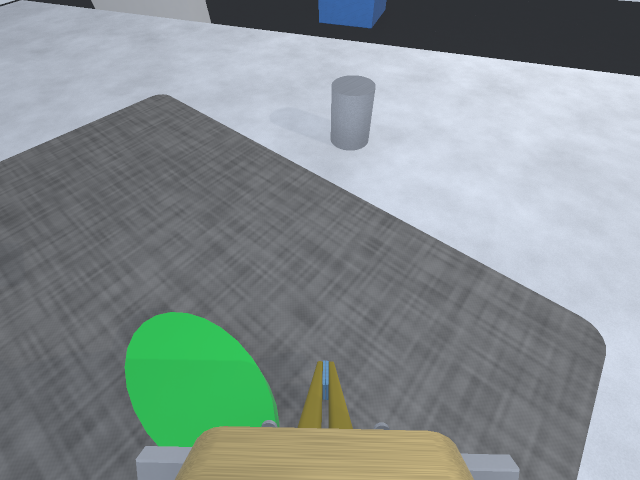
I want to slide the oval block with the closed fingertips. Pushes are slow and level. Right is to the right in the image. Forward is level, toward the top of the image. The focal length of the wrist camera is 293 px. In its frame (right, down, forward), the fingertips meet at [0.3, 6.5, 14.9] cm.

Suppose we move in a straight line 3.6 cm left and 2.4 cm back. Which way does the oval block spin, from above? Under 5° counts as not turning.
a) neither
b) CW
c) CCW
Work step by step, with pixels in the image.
The push goes from [325, 367] to [247, 423].
In the image, it goes mostly left.
The center of mass is at [201, 386].
The push's line passes below the center of mass.
Pushing left, below the center of mass, turns it clockwise.
Answer: b

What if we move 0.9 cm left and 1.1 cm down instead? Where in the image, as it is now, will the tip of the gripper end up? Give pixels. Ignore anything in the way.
[308, 373]

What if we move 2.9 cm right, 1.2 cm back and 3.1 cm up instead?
[398, 378]

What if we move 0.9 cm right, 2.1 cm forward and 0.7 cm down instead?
[340, 331]

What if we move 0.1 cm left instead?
[324, 367]
